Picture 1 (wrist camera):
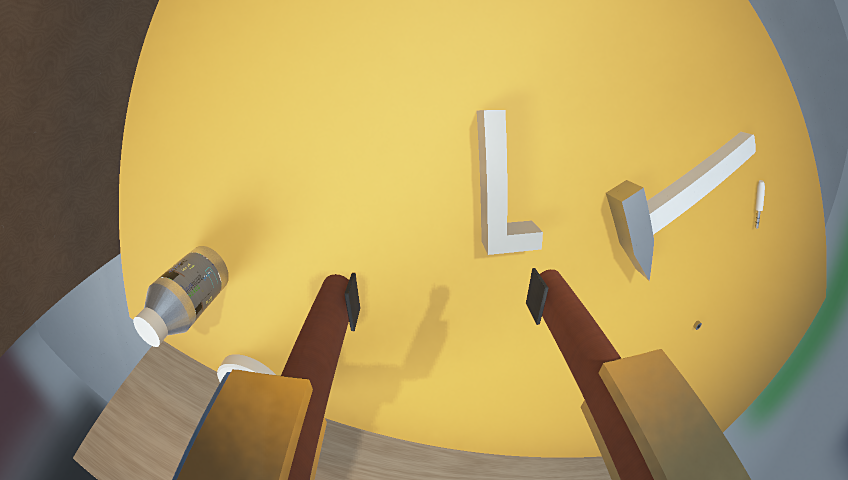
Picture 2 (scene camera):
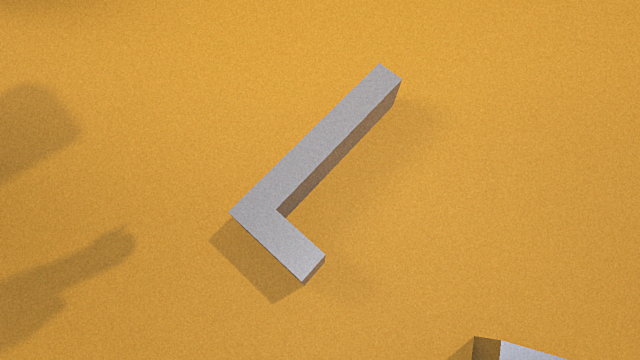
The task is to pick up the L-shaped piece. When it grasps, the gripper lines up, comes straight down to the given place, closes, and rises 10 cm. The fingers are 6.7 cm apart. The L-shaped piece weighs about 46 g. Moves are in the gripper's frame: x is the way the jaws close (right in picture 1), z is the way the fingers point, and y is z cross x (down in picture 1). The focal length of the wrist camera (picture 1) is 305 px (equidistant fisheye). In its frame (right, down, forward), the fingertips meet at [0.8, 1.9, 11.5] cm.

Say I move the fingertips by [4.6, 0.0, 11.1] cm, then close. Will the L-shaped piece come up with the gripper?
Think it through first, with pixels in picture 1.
Open fingertips: [448, 202] and [536, 202]
Their height above the table: 2.1 cm
Way in: clear.
The fingers overlap it by 0.5 cm from their tips.
Width at the pads: 1.5 cm
Once gripped, the pads press on it head-on.
Weight: about 46 g
Center of mass: [499, 194], 0.6 cm horizontally from the middle of where it's gripped
The pads can hold that.
Answer: Yes.
